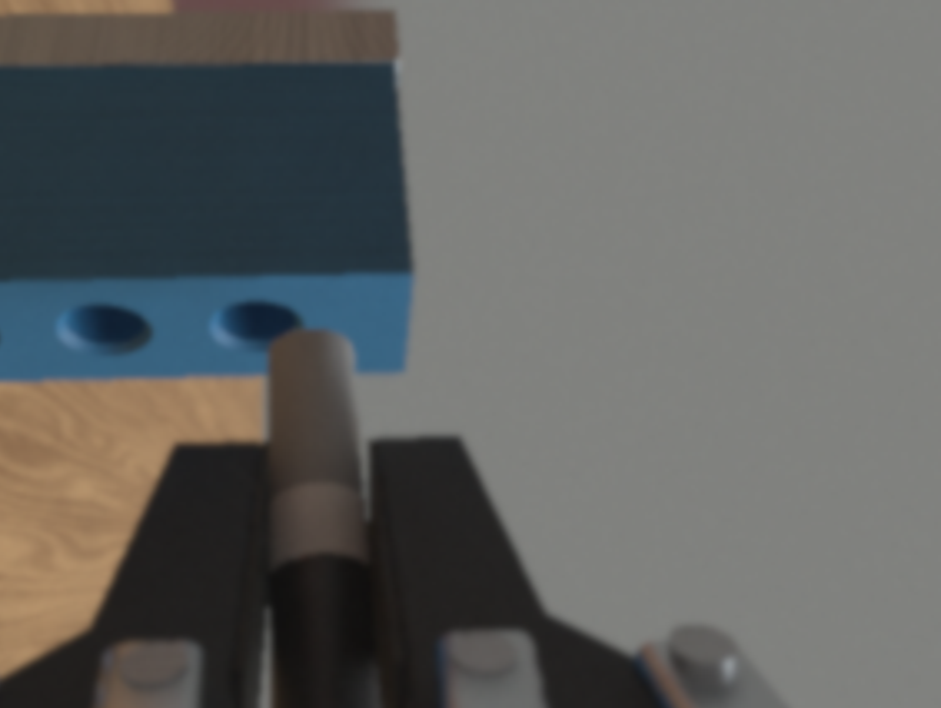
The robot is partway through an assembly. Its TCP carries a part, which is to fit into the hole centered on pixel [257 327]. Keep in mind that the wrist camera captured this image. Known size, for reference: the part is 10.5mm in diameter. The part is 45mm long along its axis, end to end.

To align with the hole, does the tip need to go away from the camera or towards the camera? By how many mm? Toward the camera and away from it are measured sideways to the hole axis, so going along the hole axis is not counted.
14.5 mm away
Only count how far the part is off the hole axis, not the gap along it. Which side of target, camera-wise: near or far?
Near.
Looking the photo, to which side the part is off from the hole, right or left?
Right
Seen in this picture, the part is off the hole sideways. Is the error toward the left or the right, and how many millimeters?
Toward the right, 6.9 mm
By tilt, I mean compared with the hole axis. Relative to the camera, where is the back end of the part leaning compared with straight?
Toward the camera
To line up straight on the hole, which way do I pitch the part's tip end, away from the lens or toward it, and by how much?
Toward the lens, 5°
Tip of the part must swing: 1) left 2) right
2
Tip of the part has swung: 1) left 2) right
1
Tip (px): [310, 352]
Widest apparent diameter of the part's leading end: 82 px
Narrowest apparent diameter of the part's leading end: 49 px
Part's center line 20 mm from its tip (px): [317, 514]
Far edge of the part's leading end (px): [309, 376]
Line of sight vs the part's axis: 56°
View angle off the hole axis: 59°
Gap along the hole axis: 12.1 mm
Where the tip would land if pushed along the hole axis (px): [309, 267]
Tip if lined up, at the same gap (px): [254, 410]
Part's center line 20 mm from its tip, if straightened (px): [310, 521]
